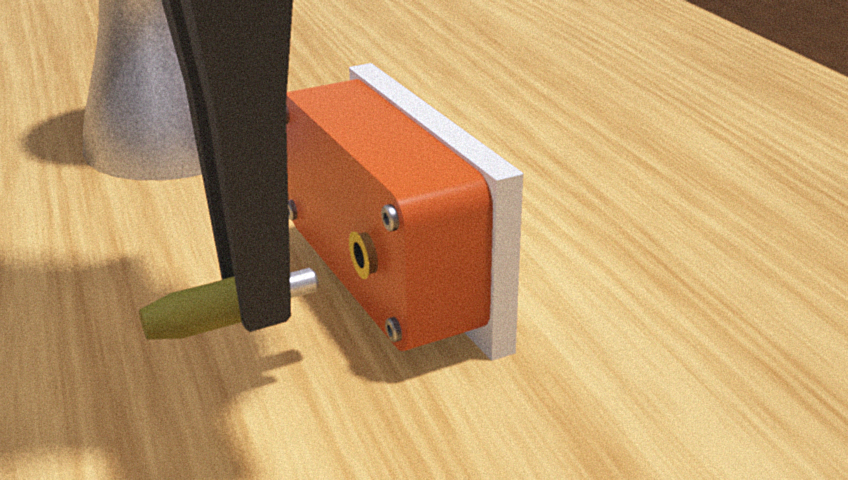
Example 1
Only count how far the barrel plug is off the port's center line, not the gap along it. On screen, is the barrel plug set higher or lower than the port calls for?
lower
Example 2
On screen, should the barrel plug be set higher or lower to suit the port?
higher
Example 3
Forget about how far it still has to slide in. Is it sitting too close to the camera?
No
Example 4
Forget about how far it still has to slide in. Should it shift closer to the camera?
Yes
